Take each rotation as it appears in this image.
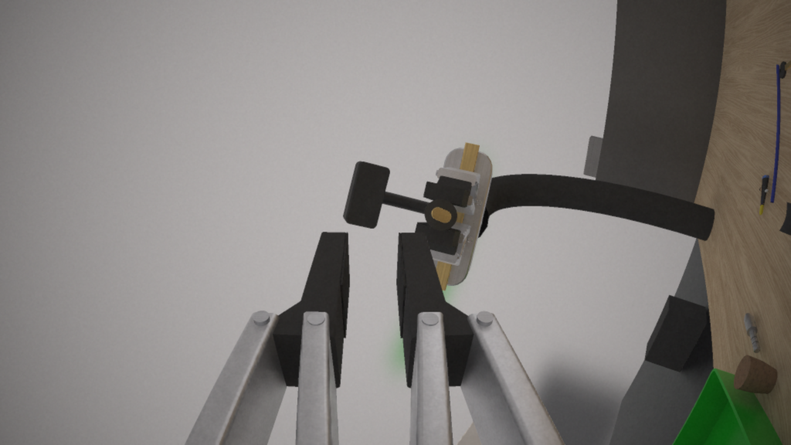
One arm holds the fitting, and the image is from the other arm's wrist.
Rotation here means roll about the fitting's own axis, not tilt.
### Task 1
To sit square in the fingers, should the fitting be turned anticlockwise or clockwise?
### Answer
Anticlockwise
